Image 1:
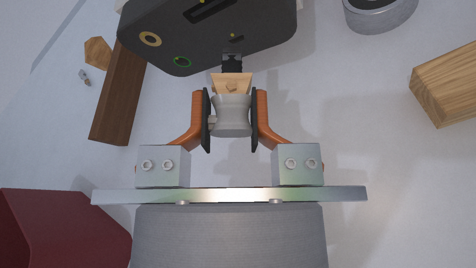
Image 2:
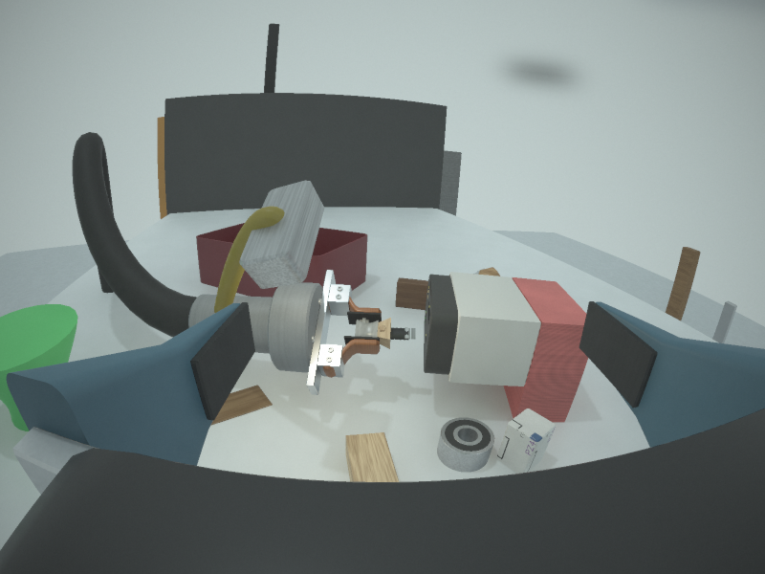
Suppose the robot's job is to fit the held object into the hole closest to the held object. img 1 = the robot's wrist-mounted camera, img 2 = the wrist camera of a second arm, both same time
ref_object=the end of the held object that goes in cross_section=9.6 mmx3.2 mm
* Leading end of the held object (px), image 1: [231, 48]
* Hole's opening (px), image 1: [237, 39]
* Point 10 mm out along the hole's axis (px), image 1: [236, 55]
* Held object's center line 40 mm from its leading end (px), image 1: [232, 120]
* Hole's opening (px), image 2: [425, 340]
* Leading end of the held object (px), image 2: [415, 334]
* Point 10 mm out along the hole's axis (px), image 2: [413, 338]
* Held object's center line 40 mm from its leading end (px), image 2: [364, 332]
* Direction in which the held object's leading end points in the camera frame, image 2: [1.00, 0.03, -0.05]
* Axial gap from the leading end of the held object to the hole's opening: 8 mm
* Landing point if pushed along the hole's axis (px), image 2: [426, 335]
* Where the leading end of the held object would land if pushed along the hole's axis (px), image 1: [232, 34]

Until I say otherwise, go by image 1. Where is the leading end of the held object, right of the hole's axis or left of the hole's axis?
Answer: Left

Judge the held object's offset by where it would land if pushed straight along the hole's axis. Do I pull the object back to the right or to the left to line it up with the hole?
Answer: right

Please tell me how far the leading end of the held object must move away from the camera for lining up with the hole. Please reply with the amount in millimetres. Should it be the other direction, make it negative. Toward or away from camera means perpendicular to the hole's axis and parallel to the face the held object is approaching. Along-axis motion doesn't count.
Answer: 3

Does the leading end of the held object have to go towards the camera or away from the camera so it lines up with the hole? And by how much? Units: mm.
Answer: Away, 3 mm

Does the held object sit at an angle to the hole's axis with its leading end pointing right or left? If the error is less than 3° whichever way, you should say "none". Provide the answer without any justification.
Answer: Left

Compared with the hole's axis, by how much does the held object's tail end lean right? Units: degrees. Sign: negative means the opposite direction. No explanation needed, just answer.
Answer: 3.6

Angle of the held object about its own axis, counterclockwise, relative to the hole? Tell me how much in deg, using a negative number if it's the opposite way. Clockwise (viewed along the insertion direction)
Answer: -32.4

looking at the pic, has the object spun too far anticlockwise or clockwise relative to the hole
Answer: clockwise
